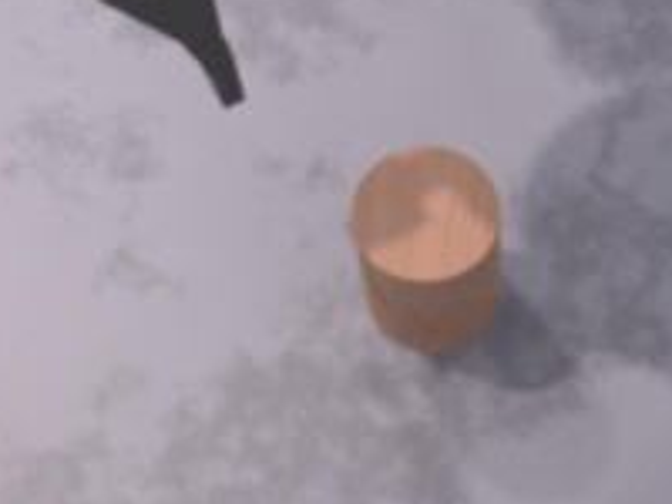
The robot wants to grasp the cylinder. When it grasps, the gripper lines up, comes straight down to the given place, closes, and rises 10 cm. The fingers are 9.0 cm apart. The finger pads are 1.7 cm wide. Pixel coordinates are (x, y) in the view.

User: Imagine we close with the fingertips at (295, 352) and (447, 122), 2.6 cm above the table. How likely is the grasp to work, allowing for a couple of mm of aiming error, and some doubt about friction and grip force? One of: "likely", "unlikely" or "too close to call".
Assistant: too close to call
